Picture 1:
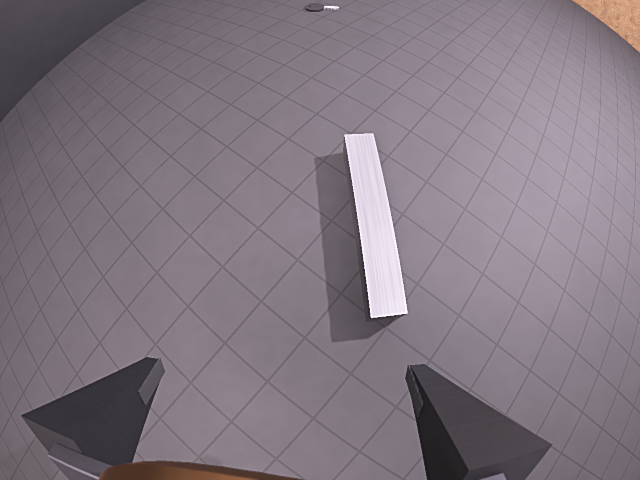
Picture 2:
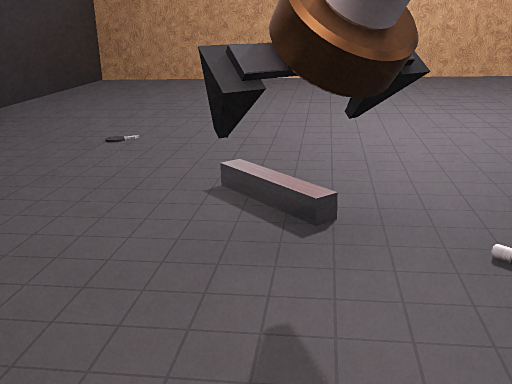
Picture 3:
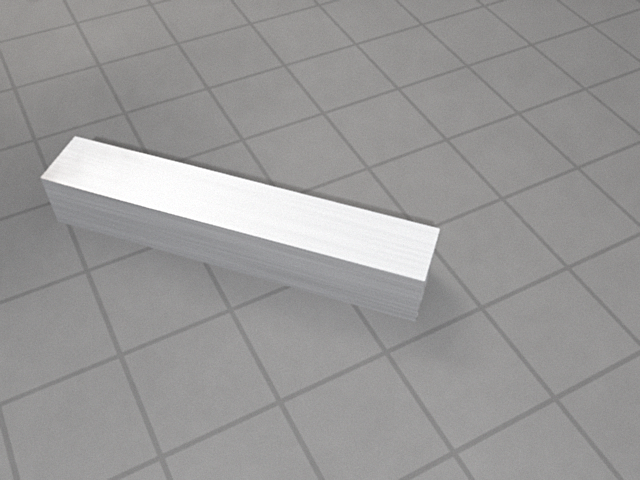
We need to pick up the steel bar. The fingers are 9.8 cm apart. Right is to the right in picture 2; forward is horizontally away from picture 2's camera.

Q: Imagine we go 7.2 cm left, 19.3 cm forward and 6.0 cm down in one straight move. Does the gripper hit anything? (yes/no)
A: no
